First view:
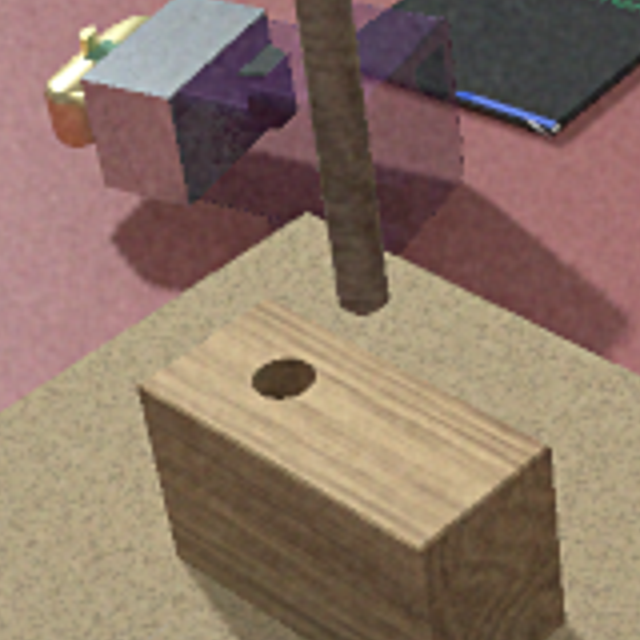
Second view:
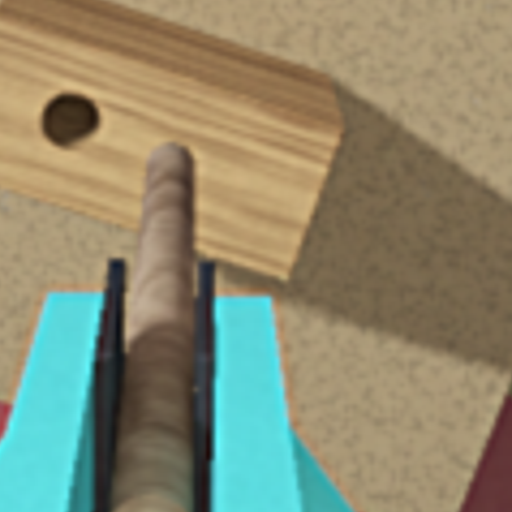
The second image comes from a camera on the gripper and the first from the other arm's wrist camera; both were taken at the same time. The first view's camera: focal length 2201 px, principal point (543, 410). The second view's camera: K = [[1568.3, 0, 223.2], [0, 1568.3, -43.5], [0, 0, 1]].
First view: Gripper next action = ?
Shift the held pin 8.6 mm left and 6.4 mm away from the camera. Then push it straight in.
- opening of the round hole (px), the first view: (284, 378)
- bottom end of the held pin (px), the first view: (364, 305)
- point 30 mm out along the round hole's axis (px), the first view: (236, 116)
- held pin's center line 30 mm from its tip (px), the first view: (325, 17)
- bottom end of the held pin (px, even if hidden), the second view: (171, 163)
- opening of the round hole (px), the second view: (70, 121)
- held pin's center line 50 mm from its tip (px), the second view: (158, 394)
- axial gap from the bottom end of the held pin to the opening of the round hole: 12.1 mm
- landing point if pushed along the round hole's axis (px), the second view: (173, 128)
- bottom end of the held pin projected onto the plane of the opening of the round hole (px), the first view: (379, 405)

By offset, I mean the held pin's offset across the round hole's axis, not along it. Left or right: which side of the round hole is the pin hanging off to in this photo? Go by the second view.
right

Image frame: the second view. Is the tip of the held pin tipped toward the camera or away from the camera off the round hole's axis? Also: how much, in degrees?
away, 0.4°
